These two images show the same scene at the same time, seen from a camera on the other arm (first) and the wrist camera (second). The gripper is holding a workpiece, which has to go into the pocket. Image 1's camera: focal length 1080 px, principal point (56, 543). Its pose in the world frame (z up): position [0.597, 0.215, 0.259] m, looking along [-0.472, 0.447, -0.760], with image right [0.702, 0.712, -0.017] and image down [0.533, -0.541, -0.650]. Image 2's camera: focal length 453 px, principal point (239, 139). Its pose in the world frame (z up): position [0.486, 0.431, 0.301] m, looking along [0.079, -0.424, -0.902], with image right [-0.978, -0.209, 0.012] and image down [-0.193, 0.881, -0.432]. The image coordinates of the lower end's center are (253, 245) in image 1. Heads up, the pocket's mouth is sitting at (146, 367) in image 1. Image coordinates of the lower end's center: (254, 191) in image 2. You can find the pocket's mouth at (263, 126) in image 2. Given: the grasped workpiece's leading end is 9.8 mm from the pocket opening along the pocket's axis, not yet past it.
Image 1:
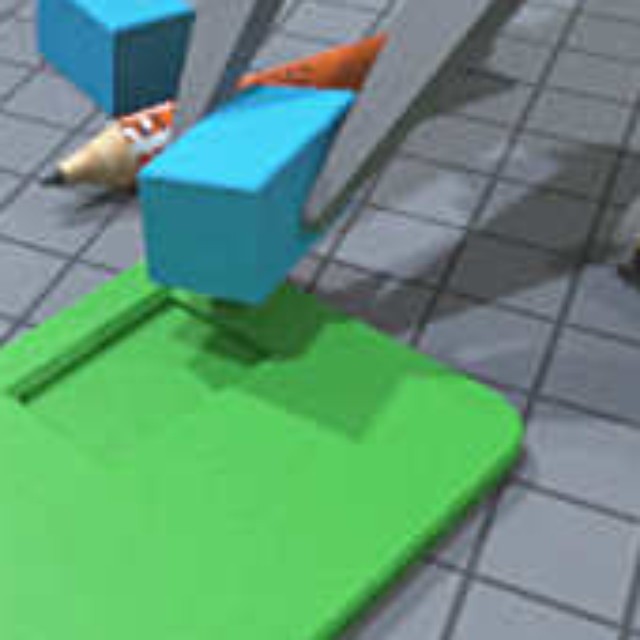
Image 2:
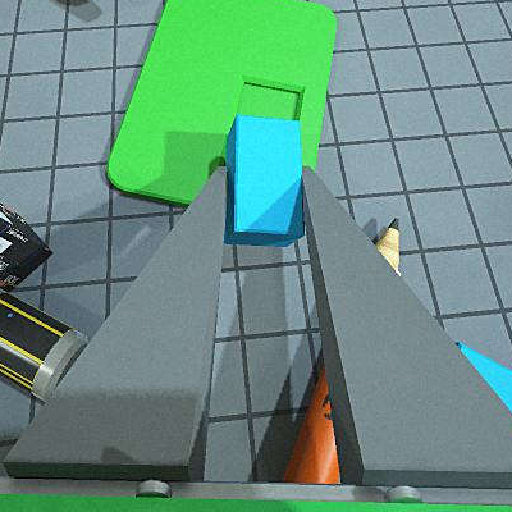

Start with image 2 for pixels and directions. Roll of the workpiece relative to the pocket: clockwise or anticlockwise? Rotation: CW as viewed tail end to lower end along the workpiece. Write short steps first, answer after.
Across its lower end, its midline runs from (226, 189) to (282, 193)
Matched to the pocket, that would run from (227, 184) to (281, 198)
So it's rolled about 11° anticlockwise
Answer: Anticlockwise

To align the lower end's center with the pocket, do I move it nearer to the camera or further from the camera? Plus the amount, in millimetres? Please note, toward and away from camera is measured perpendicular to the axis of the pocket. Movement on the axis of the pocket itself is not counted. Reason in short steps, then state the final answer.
Image 2: lower end at (254, 191), pocket at (263, 126)
Image 1: lower end at (253, 245), pocket at (146, 367)
Let g be the gap along the axis, d the offset away from image 2's camera, and s the offset to the right in image 2
s ≈ 0.1 mm
In image 2 it looks -25.6 mm out along the axis: 0.46 g + 0.89 d = -25.6
In image 1 it looks 25.2 mm out along the axis: 0.76 g - 0.52 d + 0.38 s = 25.2
Solving: g = 9.9 mm, d = -33.9 mm
Answer: 33.9 mm further

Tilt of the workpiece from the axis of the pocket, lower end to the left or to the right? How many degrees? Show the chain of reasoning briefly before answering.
Lower end at (254, 191)
20 mm back along its center line: (267, 174)
If it were straight, that would be at (257, 172)
The difference has a component of 10.2 px to the right
At about 2.85 px/mm, that's 10.2 / 2.85 = 3.6 mm
Its tail end leans asin(3.6 / 20) = 10° that way, so its lower end points to the left
Answer: 10° left
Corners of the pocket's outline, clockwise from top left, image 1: (14, 391), (172, 287), (273, 344), (116, 460)
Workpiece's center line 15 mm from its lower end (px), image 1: (251, 173)
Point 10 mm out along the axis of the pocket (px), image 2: (264, 115)
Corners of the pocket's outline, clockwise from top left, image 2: (244, 79), (300, 89), (284, 178), (222, 166)
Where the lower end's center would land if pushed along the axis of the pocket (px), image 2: (253, 199)
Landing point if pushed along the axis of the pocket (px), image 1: (248, 285)

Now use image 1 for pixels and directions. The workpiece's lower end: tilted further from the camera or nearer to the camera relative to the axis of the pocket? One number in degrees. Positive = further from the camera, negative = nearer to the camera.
-6

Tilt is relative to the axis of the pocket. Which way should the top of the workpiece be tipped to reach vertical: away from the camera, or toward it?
toward

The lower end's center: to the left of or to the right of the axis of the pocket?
Right
